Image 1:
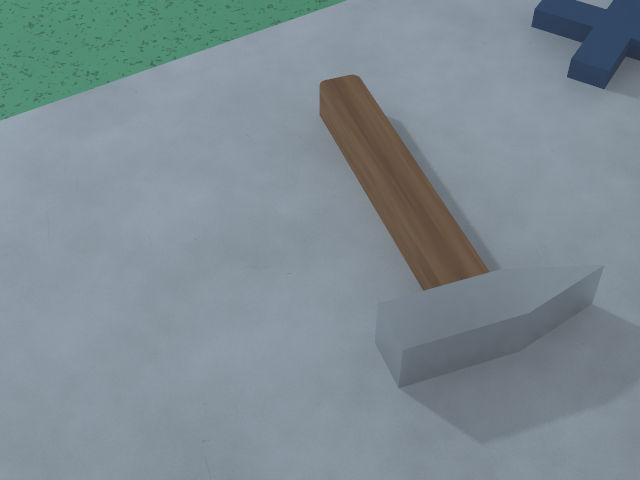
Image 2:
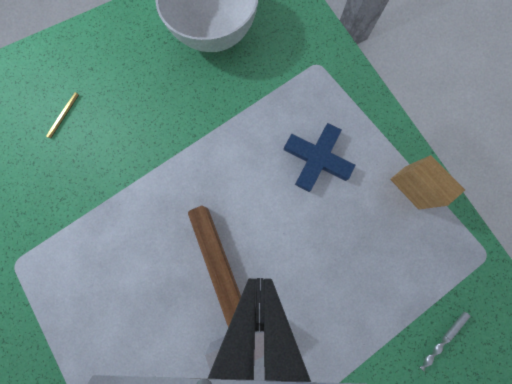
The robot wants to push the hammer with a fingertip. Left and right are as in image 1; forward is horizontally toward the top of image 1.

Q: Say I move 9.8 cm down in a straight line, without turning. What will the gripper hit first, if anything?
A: Nothing
